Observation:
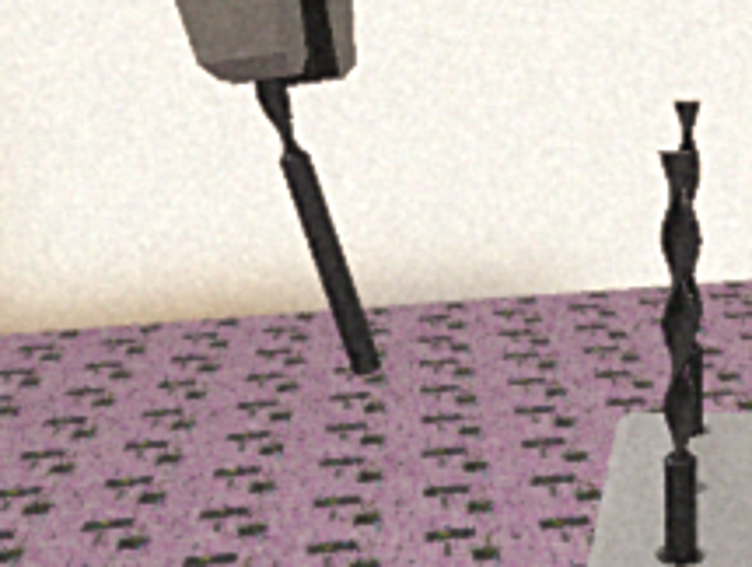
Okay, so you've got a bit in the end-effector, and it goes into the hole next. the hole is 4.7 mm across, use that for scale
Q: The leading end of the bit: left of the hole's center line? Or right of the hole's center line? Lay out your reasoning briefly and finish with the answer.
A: Leading end at (368, 371), hole at (686, 484)
Gap along the axis ≈ 13.5 mm
Pushed straight in, it lands at (380, 487)
Its miss has a component of 305.3 px left
Scale that way ≈ 9.09 px/mm
Offset = 305.3 / 9.09 = 33.6 mm
=> Left
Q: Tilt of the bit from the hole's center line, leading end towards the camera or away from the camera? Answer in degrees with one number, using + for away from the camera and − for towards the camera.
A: -3
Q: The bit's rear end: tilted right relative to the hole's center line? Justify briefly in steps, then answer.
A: Leading end at (368, 371)
30 mm back along its center line: (271, 90)
If it were straight, that would be at (337, 82)
The difference has a component of 69.6 px left
At about 10.46 px/mm, that's 69.6 / 10.46 = 6.7 mm
Its rear end leans asin(6.7 / 30) = 13° that way, so its leading end points right
=> No
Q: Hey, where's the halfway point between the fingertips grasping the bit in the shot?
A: (285, 80)
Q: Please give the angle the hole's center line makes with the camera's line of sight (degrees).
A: 67°
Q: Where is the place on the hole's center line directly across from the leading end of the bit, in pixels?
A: (685, 369)
